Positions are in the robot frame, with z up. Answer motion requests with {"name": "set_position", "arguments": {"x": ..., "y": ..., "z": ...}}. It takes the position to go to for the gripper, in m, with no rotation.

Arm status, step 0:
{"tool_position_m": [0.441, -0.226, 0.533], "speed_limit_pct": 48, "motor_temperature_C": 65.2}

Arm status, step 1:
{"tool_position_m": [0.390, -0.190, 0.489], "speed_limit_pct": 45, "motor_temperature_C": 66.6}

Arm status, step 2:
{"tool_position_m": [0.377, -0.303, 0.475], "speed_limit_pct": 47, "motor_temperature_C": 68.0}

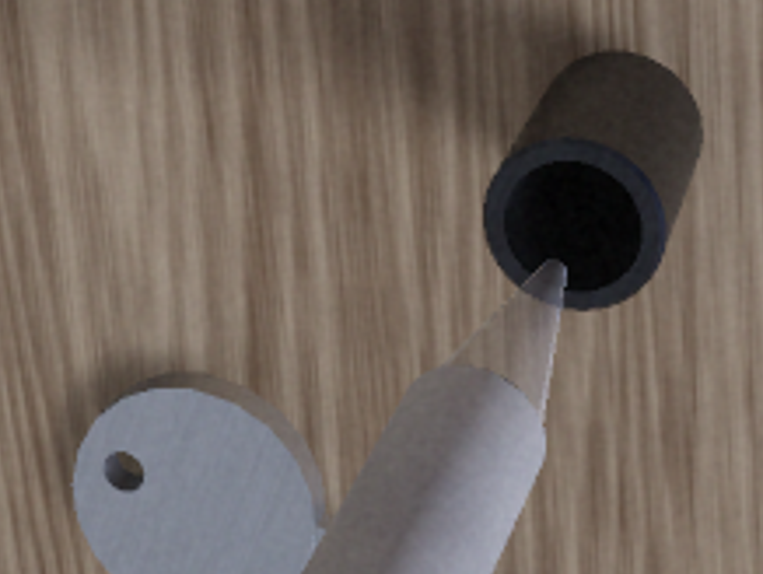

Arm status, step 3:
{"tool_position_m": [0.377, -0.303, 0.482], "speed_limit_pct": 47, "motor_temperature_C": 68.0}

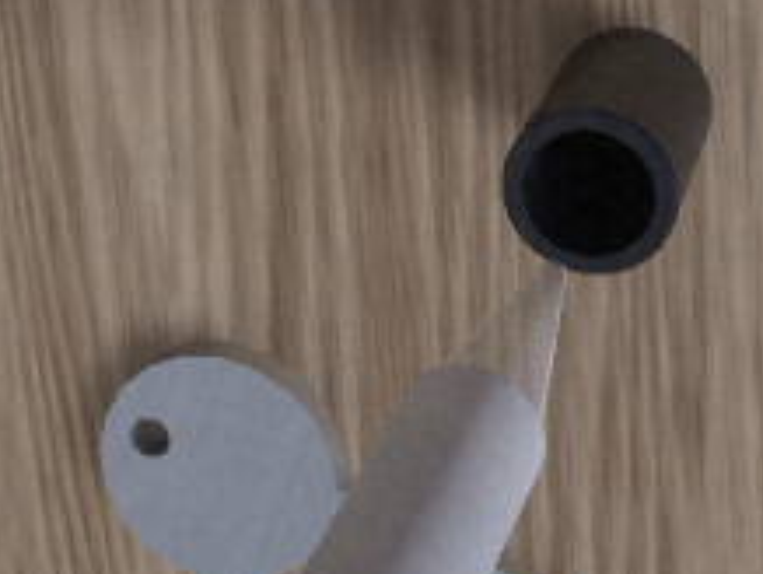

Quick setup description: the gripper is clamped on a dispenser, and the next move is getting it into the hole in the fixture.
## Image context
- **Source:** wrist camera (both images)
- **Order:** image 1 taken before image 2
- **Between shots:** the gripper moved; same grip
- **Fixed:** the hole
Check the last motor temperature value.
68.0 C
